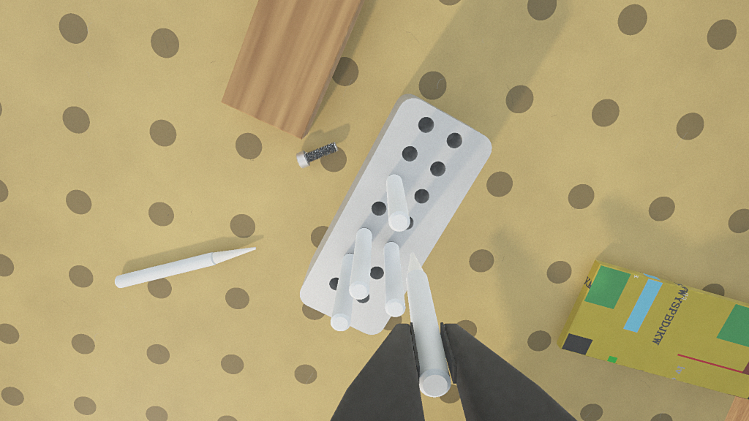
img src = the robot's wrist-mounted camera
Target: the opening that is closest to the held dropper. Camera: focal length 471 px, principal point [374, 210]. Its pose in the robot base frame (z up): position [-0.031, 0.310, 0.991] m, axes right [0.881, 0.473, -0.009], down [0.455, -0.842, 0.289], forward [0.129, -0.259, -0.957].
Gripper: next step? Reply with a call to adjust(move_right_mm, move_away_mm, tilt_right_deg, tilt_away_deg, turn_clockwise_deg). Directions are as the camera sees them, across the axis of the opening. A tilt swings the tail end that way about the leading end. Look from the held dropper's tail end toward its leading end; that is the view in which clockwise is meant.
adjust(-0.2, 0.0, 0, 2, 0)
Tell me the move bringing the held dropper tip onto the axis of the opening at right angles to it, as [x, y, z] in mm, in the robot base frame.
[-0.2, -0.1, 0.0]
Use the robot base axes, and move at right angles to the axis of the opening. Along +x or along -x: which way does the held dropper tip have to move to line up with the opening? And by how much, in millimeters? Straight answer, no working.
-x, 0.2 mm
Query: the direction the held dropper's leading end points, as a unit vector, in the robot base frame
[0.02, -0.02, -1.00]
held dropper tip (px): [412, 253]
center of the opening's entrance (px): [406, 222]
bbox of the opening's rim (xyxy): [398, 215, 413, 229]
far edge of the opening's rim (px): [407, 229]
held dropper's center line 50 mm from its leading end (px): [421, 308]
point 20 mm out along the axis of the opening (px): [408, 236]
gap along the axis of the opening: 41.9 mm
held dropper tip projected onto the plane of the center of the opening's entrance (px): [406, 222]
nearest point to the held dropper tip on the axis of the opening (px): [411, 253]
